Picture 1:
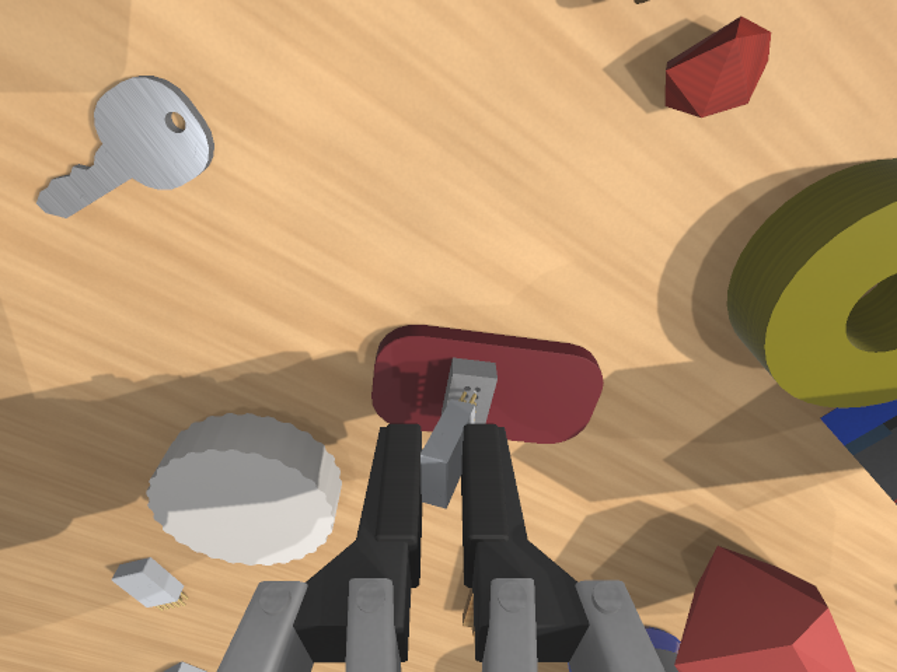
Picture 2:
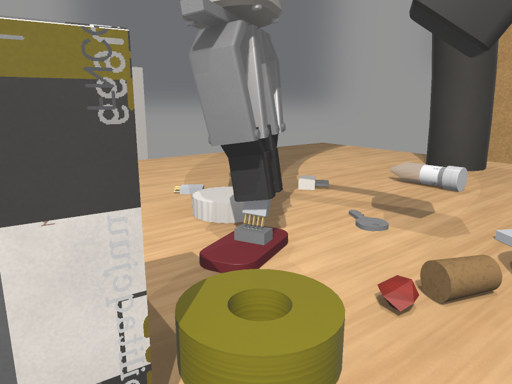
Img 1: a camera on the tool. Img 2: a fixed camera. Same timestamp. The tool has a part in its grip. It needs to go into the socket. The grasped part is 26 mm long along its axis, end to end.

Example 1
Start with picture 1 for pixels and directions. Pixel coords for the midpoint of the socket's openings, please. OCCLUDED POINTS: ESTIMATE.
(468, 404)
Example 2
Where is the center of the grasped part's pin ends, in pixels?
(469, 410)
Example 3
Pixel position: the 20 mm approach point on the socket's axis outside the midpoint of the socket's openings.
(472, 464)
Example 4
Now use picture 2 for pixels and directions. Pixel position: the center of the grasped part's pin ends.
(253, 224)
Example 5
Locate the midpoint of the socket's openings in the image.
(253, 228)
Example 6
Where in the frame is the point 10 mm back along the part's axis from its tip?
(256, 207)
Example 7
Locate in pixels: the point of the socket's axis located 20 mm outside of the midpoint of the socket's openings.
(253, 194)
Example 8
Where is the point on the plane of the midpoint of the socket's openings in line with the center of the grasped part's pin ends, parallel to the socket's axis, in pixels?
(253, 228)
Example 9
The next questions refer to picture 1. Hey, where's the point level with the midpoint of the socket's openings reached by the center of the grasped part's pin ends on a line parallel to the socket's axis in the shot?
(468, 404)
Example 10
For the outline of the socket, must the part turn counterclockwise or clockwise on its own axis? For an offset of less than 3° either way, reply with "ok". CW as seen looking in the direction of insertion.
clockwise
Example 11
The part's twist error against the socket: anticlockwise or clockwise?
The twist error is anticlockwise.
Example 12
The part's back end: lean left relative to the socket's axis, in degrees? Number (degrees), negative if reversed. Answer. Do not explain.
19
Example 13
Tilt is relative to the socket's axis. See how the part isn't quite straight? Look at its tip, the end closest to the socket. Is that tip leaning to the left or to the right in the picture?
Right
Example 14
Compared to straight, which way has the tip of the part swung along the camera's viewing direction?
Away from the camera
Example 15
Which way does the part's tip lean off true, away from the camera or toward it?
Away
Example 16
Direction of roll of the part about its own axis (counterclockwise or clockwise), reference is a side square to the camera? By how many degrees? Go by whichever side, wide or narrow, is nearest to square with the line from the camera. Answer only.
counterclockwise, 18°
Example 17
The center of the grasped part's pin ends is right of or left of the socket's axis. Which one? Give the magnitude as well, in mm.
0.0 mm
